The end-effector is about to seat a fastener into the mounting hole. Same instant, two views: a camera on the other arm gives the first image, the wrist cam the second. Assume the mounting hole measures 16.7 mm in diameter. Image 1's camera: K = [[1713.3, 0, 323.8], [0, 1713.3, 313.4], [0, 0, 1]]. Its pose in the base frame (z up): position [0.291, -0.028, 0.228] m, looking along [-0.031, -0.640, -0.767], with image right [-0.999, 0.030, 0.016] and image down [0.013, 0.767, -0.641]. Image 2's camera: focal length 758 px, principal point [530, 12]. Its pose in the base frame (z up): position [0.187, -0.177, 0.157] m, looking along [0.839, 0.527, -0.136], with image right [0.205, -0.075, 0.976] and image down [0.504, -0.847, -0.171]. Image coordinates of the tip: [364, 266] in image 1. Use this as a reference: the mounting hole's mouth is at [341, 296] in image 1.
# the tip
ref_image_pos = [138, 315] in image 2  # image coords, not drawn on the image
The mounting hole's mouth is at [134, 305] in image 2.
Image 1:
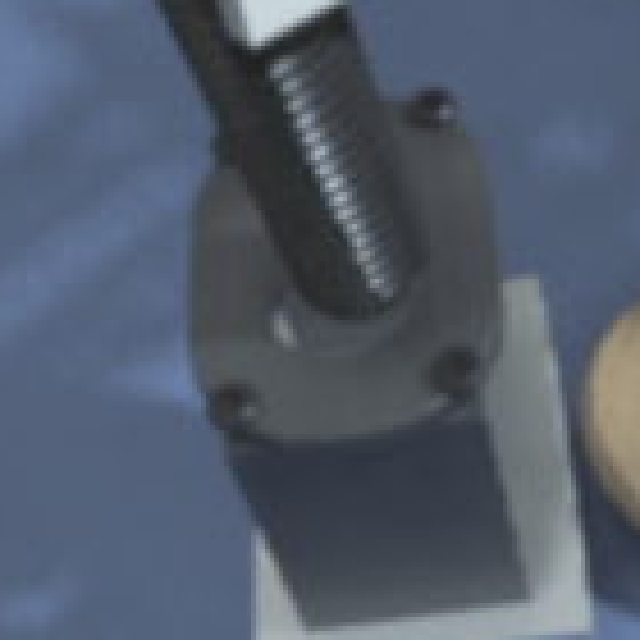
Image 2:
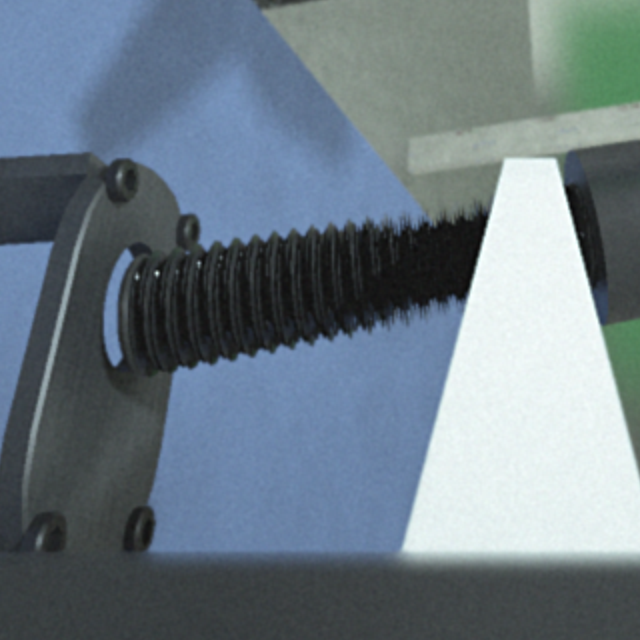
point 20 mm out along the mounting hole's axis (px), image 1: [301, 173]
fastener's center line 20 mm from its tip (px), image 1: [318, 158]
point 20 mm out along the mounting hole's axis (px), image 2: [282, 294]
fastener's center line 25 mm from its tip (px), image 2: [331, 280]
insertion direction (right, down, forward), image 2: [-1.00, 0.05, -0.06]
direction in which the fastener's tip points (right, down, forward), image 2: [-0.98, 0.13, -0.15]
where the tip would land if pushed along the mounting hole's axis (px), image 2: [121, 316]
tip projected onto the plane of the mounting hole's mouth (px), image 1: [367, 278]

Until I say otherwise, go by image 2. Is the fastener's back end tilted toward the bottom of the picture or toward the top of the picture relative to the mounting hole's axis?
up

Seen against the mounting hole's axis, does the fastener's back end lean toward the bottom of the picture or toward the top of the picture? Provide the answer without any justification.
up

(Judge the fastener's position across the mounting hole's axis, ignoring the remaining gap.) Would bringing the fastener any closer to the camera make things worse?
Yes

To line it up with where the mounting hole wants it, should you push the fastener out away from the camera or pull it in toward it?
Push out

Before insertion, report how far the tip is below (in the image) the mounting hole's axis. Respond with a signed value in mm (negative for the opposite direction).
1.3

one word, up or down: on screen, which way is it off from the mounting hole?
down

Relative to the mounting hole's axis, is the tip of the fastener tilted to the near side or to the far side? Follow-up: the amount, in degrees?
4° to the near side
